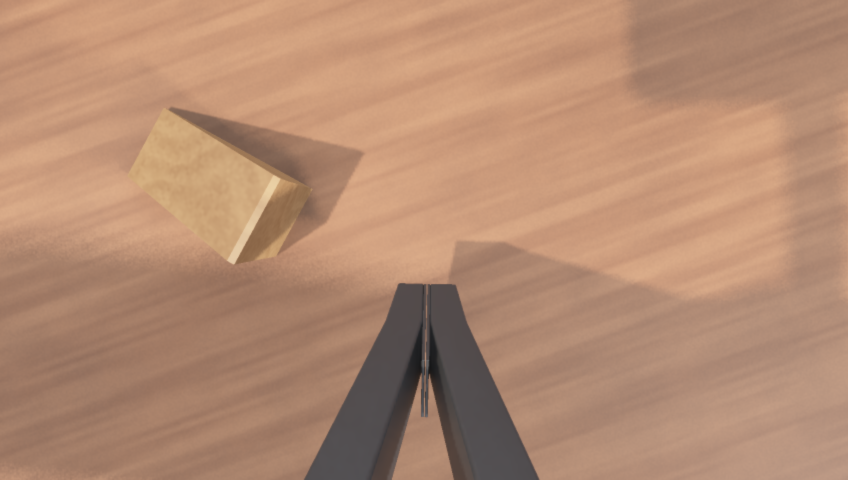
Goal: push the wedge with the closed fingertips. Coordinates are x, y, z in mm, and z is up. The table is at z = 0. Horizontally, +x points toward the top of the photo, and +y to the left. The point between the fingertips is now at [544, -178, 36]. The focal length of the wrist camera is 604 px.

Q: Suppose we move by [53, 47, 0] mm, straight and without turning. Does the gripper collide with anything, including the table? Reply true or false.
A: true

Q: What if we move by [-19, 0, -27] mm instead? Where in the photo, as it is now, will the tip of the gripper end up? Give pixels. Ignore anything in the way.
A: [426, 358]
